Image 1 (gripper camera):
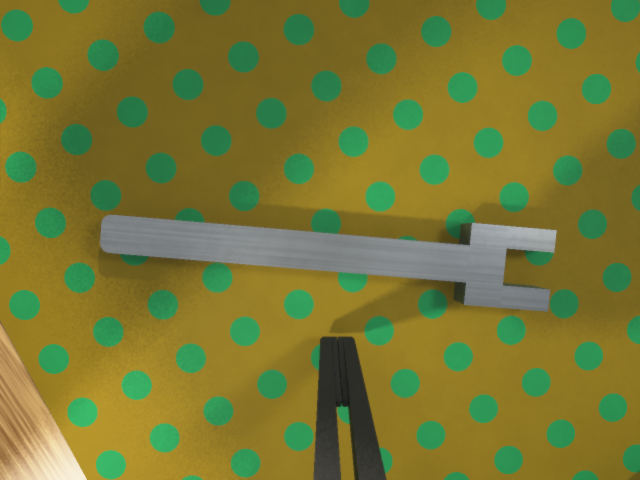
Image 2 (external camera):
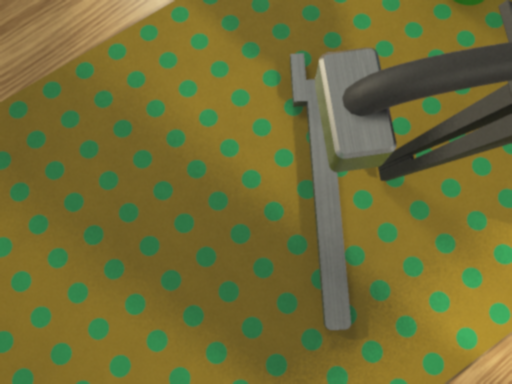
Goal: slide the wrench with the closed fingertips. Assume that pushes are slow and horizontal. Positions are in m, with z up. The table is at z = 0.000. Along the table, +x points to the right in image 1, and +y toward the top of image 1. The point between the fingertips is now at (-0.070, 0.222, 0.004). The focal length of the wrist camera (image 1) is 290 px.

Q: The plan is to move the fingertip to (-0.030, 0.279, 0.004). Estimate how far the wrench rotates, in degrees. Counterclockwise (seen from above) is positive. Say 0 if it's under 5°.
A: 15

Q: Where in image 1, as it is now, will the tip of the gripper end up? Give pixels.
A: (426, 214)

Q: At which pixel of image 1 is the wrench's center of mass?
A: (349, 253)
